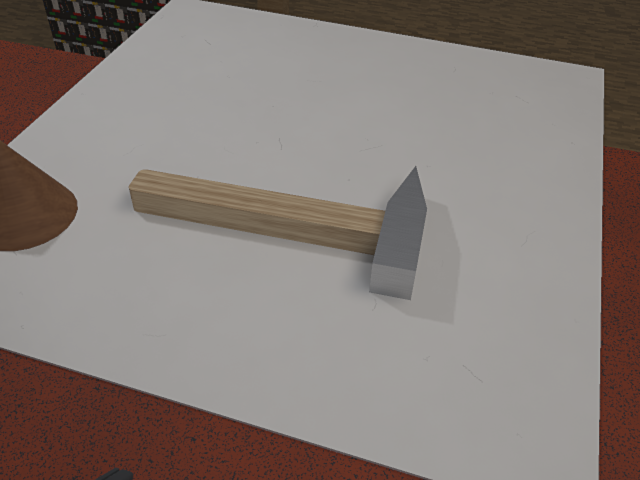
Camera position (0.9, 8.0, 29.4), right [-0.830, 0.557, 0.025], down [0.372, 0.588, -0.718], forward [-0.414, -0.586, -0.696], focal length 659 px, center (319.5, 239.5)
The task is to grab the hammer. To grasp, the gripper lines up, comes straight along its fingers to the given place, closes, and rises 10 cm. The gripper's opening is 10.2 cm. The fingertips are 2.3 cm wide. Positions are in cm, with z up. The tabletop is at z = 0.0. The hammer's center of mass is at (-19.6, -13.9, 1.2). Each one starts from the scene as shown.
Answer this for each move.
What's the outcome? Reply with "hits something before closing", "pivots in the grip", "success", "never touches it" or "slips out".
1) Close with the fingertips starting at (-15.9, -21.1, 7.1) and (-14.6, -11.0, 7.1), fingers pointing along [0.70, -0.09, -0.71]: never touches it
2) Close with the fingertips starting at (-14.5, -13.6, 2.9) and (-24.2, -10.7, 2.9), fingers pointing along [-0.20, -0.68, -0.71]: slips out
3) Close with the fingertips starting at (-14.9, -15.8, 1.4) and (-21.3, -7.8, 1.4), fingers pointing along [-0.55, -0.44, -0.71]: success
